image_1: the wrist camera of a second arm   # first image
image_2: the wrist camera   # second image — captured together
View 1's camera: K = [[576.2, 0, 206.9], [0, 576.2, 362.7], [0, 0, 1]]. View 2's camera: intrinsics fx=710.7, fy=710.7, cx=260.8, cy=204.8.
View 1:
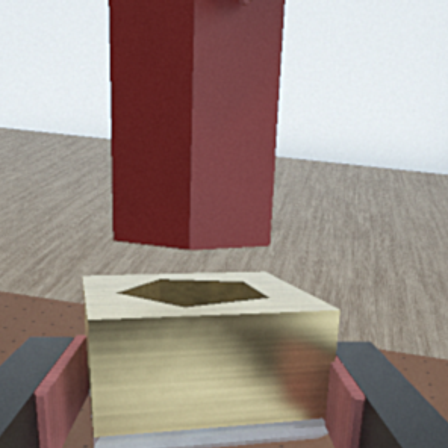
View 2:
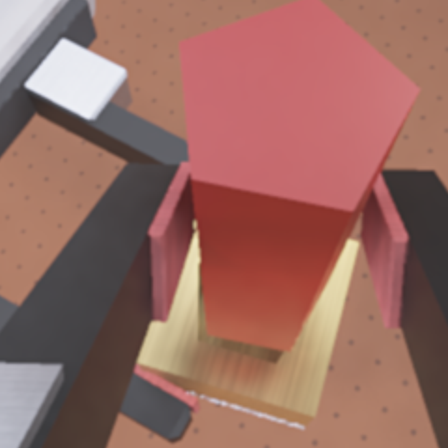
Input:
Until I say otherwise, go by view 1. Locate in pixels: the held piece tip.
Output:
(192, 240)
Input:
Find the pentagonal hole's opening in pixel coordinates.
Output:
(194, 290)
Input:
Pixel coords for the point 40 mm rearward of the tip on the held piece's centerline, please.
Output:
(196, 29)
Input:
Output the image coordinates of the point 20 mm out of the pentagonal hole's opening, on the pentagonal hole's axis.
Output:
(195, 195)
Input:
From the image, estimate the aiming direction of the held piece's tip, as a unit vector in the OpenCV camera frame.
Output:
[-0.03, 0.95, 0.31]
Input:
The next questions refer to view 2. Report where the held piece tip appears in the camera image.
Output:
(260, 287)
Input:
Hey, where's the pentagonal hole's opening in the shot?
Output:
(252, 299)
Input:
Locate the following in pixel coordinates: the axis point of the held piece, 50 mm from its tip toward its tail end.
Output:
(273, 209)
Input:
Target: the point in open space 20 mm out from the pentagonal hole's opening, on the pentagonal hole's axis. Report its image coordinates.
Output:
(256, 276)
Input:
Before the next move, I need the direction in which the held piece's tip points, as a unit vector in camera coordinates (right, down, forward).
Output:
[-0.05, 0.38, 0.92]
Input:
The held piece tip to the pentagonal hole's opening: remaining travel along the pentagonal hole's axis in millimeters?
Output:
10.5 mm
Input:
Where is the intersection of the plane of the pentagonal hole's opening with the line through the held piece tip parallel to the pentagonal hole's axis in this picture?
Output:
(257, 299)
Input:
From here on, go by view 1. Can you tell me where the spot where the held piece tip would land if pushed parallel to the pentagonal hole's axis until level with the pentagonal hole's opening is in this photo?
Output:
(191, 289)
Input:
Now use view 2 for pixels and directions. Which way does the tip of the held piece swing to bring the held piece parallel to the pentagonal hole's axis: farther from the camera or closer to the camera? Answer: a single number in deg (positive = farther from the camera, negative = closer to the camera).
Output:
-0.9
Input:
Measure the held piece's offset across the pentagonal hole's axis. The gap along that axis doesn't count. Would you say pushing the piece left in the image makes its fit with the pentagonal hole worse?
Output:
No
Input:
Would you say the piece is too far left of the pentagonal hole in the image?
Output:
No
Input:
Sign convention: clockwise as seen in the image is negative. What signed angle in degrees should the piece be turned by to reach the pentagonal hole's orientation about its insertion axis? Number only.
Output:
-5.0
